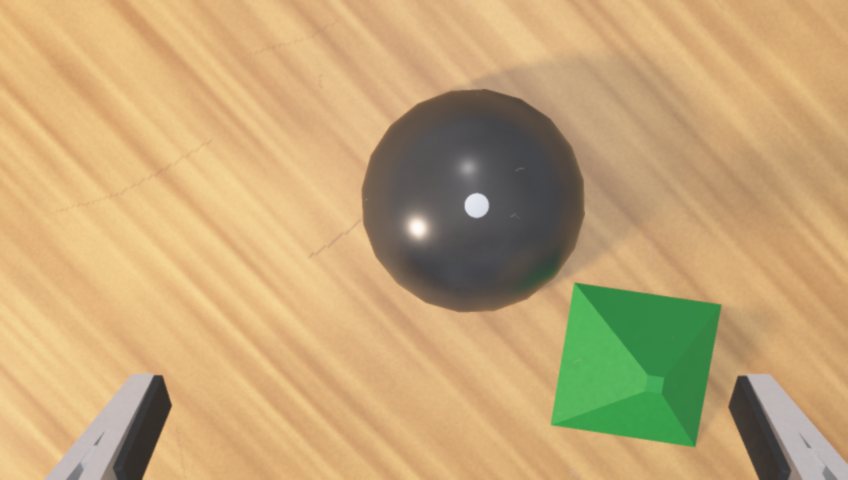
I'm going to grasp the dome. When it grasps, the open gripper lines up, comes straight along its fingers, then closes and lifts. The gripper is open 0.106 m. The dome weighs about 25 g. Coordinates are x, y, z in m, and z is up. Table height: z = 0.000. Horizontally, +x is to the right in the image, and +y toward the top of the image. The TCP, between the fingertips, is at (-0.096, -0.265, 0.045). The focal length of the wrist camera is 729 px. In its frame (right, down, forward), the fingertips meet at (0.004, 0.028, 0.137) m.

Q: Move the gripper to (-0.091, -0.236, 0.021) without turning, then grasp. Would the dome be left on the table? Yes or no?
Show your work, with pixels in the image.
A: Open fingertips: (226, 230) and (714, 227)
Their height above the table: 0.021 m
Way in: clear.
The fingers overlap it by 0.006 m from their tips.
They meet a corner or a slope.
That's too steep for friction to hold.
Answer: Yes

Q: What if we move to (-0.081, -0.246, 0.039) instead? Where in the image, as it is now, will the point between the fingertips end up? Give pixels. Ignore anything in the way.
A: (524, 286)

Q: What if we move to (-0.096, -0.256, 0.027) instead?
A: (446, 324)
